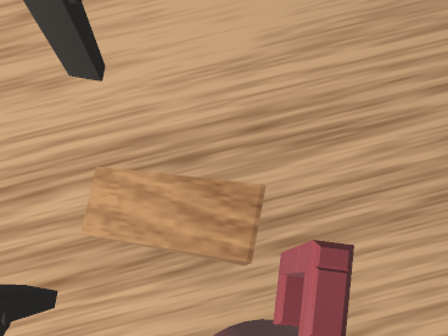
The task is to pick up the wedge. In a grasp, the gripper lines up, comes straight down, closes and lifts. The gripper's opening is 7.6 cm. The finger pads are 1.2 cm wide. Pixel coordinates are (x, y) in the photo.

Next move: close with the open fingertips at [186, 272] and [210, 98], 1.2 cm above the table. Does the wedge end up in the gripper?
Yes
